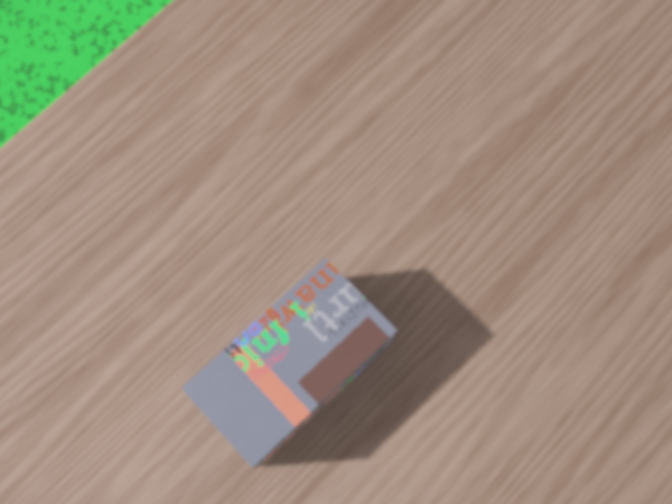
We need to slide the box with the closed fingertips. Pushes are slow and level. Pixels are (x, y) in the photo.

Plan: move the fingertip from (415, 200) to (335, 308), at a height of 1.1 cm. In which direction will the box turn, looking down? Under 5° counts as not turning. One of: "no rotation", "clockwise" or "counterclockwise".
no rotation
